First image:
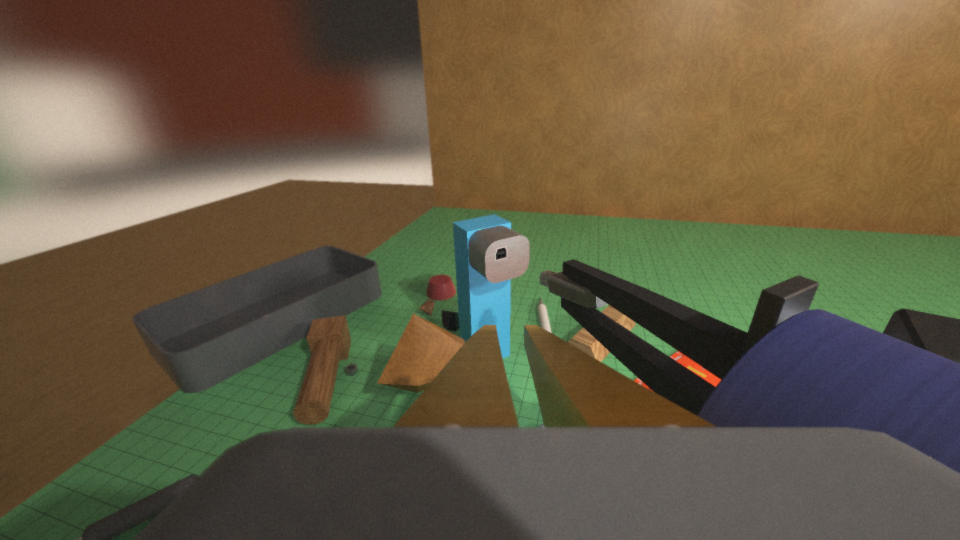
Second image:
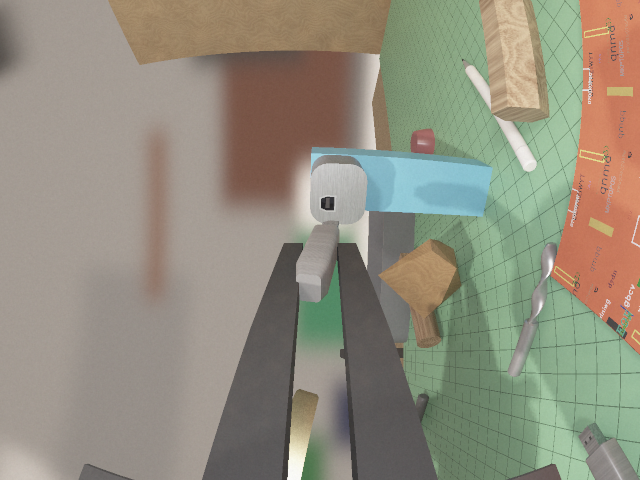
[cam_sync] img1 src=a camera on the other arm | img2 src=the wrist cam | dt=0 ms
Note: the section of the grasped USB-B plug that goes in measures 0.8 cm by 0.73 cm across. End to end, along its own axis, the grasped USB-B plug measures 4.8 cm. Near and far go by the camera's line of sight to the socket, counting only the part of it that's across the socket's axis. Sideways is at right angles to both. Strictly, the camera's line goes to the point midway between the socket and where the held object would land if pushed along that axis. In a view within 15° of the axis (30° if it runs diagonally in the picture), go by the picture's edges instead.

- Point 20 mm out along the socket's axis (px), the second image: (328, 216)
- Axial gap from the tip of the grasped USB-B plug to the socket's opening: 44.0 mm
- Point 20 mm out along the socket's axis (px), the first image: (517, 263)
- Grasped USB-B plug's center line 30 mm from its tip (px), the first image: (579, 289)
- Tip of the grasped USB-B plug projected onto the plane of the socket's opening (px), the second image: (328, 197)
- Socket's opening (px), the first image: (501, 253)
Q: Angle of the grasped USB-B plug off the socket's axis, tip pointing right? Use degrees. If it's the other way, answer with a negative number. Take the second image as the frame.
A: 10
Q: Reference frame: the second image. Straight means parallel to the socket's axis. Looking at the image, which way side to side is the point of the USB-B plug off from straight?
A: Right
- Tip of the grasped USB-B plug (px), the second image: (330, 228)
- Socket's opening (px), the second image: (327, 203)
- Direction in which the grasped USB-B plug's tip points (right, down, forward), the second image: [0.18, -0.44, 0.88]
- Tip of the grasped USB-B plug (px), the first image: (544, 276)
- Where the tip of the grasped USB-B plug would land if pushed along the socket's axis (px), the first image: (506, 252)
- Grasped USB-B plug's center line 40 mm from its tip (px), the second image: (313, 275)
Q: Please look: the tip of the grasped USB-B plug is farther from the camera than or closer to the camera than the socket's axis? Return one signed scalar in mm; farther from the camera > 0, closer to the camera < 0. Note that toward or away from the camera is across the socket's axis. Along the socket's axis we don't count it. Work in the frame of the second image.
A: -3.9
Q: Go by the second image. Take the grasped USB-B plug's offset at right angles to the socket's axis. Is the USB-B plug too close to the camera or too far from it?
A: Too close
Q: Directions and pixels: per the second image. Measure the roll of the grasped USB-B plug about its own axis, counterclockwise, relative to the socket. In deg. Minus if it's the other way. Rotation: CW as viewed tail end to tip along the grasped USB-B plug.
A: 2
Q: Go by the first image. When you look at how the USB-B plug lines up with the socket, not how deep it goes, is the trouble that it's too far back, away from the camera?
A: Yes
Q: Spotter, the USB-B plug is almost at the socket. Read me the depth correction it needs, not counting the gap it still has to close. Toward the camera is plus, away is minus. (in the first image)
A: +3.1 mm
